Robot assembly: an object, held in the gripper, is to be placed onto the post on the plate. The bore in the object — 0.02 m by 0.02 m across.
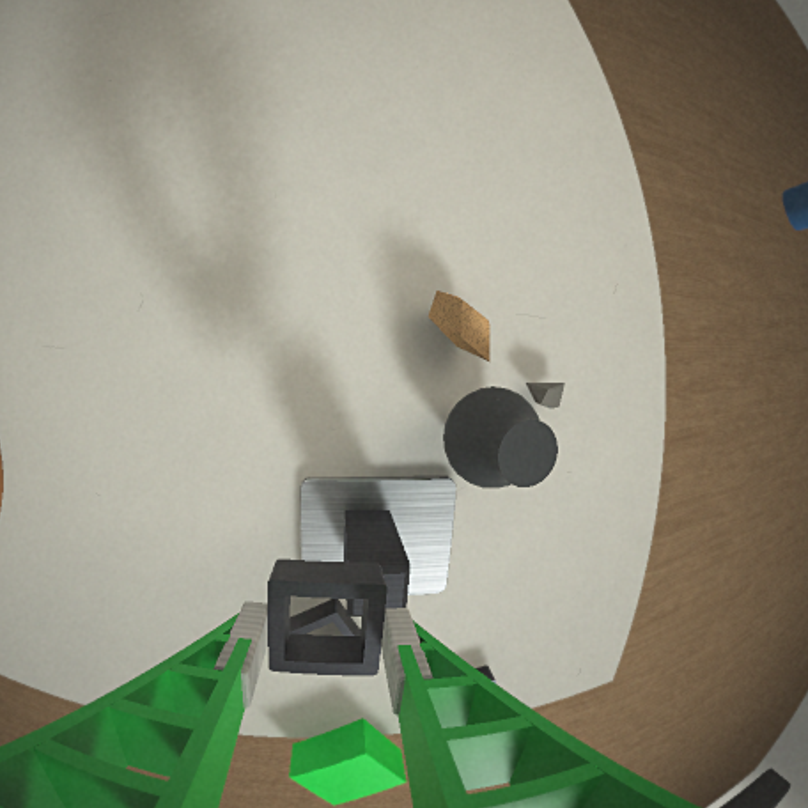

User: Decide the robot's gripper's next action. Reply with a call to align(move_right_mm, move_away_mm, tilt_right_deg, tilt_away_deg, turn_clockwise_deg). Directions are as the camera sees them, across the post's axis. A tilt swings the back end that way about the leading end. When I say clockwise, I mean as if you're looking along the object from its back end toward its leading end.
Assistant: align(15.4, 5.7, 0, 5, -2)

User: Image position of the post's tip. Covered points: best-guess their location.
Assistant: (378, 594)

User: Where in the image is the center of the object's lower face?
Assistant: (326, 606)

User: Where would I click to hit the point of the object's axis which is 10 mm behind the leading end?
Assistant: (325, 624)

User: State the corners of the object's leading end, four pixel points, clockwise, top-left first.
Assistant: (275, 557), (381, 562), (373, 647), (275, 643)

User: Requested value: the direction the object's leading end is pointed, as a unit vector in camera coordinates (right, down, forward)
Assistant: [0.01, 0.03, 1.00]

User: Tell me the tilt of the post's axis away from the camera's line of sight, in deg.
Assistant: 32.7

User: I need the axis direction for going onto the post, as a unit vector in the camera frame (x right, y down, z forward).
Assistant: [0.01, -0.05, 1.00]

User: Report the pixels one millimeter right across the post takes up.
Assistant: 3.2

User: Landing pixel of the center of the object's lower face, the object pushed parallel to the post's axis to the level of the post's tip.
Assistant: (327, 583)

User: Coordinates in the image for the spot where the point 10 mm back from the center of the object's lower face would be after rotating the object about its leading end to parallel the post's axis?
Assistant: (325, 627)
